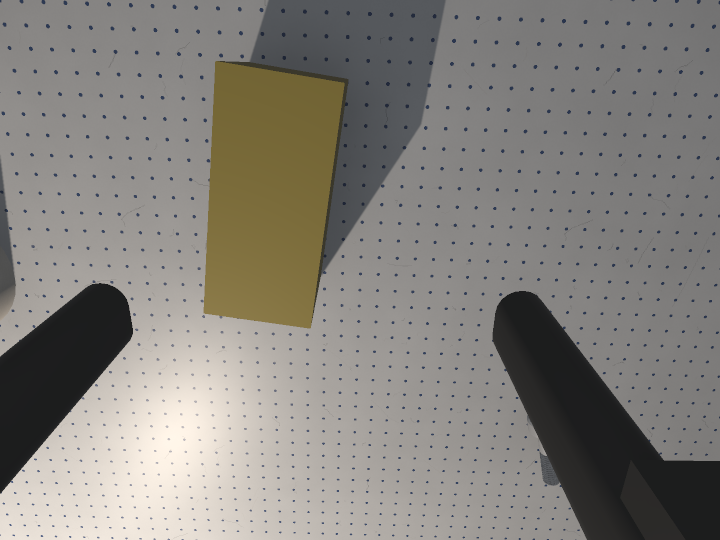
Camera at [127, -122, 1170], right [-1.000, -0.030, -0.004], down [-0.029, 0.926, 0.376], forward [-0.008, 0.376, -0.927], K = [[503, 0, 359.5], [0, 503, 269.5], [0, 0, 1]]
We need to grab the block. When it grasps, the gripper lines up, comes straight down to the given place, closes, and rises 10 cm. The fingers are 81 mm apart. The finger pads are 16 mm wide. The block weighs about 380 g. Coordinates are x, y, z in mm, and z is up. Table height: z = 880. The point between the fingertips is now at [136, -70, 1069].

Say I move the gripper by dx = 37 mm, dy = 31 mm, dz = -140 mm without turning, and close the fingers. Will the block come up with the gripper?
Yes.

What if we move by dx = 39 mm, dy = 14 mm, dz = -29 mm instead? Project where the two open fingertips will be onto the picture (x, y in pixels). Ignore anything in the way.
[44, 309] and [325, 314]

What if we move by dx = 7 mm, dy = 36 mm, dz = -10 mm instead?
[141, 414] and [440, 419]

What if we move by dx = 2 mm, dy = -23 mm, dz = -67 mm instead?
[204, 159] and [448, 164]

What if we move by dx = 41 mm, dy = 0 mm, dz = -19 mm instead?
[5, 277] and [319, 282]
